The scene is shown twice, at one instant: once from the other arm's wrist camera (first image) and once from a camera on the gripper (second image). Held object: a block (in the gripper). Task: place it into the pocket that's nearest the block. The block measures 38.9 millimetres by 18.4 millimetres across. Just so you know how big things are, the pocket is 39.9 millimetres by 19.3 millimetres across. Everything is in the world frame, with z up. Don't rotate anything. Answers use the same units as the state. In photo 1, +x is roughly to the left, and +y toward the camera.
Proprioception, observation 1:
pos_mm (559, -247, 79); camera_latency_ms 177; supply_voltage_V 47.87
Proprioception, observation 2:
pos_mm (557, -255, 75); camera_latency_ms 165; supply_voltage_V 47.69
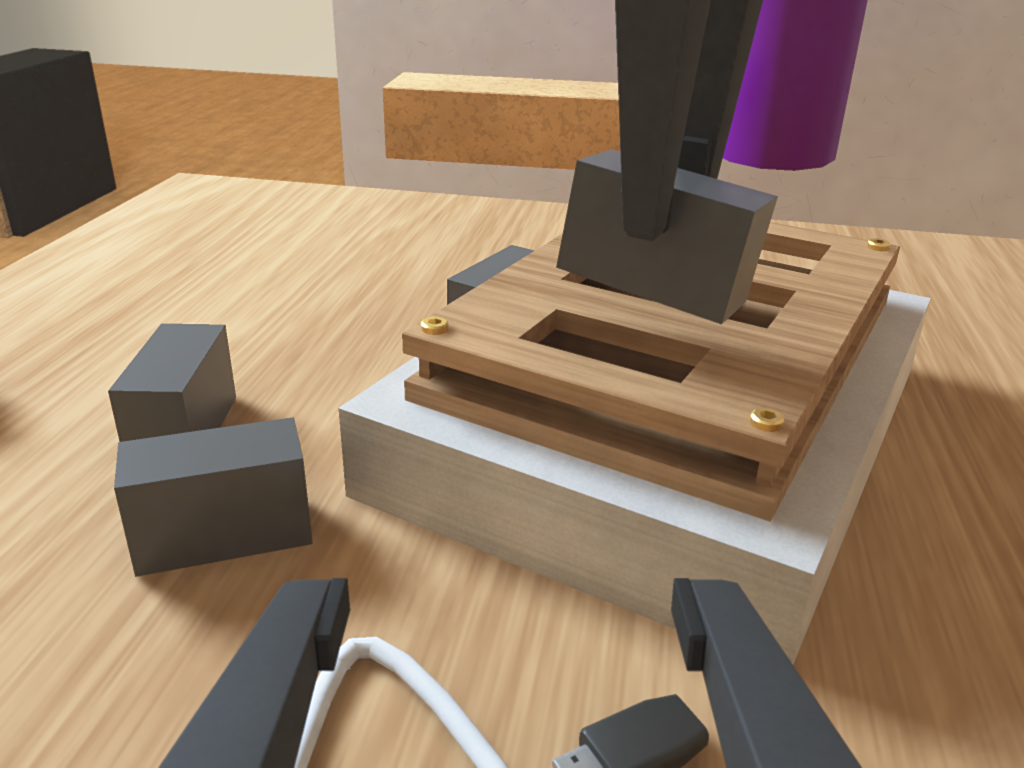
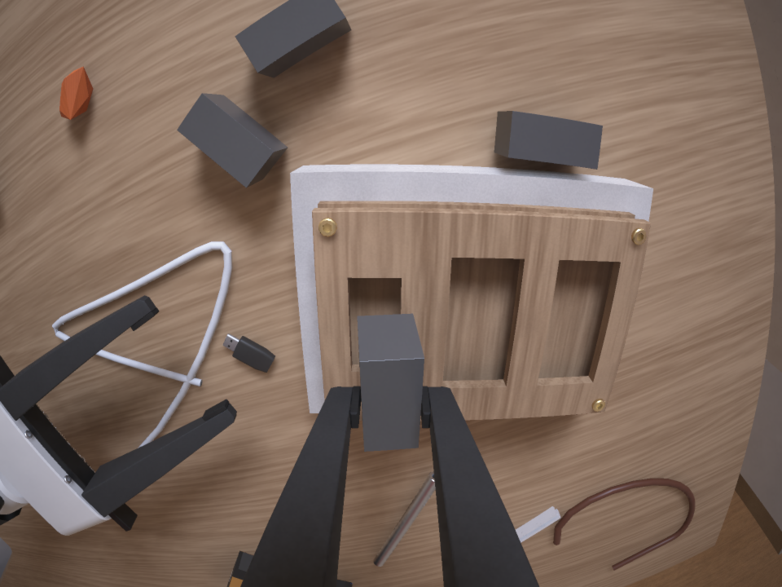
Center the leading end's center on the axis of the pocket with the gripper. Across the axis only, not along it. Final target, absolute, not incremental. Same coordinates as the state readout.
(564, -254, 75)
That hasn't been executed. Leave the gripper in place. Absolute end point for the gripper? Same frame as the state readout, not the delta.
(557, -255, 75)
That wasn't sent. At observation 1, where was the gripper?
(559, -247, 79)
